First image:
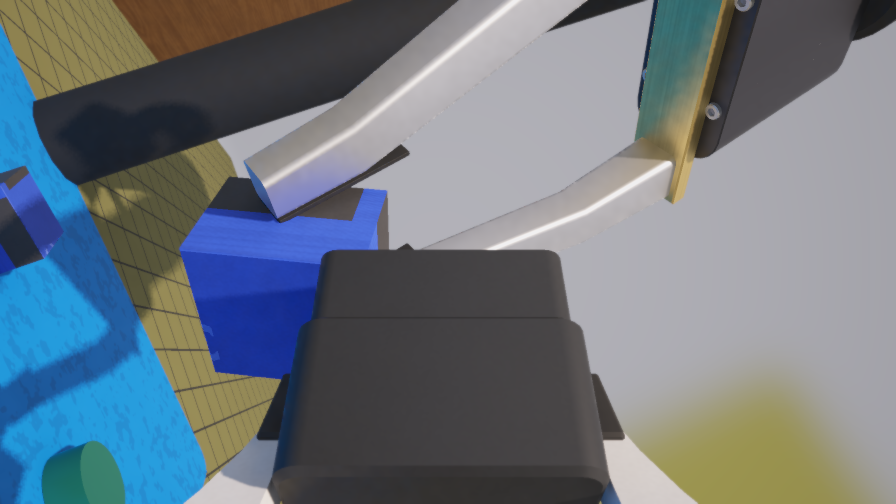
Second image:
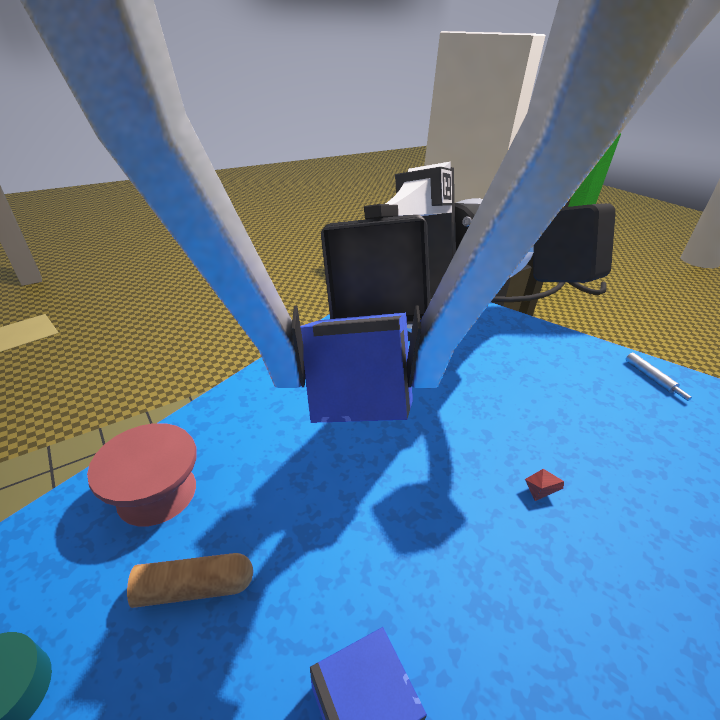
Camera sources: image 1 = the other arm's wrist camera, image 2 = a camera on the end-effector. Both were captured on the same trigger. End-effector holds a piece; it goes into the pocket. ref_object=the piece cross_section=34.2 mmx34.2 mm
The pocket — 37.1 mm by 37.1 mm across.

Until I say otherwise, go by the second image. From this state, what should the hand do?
Swing the piece's rear end 8.7 degrees right and 5.8 degrees down in the image, pivoting on its leading end. Move the piece 3.9 mm right and 32.0 mm up in the image. Then guide it straight in.
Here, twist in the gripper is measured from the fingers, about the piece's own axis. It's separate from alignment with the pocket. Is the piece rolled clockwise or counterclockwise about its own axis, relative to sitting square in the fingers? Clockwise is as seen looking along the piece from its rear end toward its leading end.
Counterclockwise
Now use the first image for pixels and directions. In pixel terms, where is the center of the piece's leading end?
(281, 325)
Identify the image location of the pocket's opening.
(440, 321)
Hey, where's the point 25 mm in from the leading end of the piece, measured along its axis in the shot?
(315, 247)
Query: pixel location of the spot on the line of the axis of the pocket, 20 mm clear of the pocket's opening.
(440, 244)
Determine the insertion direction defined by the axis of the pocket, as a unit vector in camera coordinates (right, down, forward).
[0.00, 0.74, -0.68]
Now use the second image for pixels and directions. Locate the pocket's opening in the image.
(377, 276)
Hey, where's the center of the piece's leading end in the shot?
(366, 359)
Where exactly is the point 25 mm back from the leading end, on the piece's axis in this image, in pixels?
(353, 372)
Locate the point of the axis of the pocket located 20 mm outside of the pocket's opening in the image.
(377, 281)
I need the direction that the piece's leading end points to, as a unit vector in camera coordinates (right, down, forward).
[0.20, -0.19, 0.96]
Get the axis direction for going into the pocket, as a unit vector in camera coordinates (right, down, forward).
[0.05, -0.29, 0.95]
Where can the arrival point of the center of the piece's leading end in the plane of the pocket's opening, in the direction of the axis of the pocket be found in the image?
(366, 356)
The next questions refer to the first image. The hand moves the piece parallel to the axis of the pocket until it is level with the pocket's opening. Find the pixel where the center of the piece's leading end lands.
(277, 343)
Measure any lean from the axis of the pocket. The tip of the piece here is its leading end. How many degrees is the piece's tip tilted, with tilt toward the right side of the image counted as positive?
-7.8°
